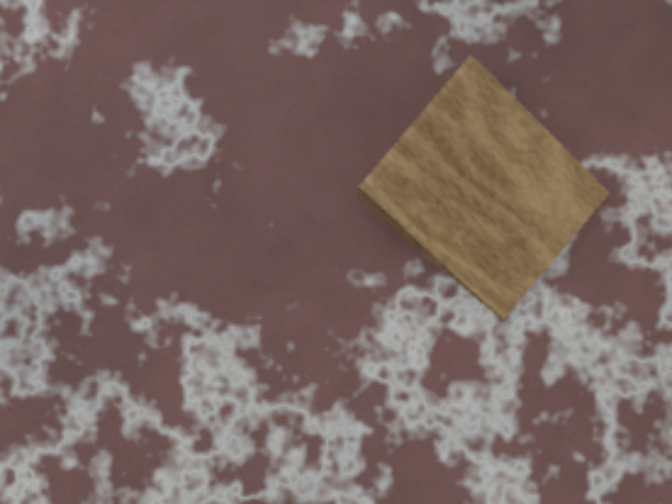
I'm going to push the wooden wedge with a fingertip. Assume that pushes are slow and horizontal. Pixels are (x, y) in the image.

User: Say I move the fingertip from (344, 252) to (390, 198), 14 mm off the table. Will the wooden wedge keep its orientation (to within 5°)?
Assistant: No
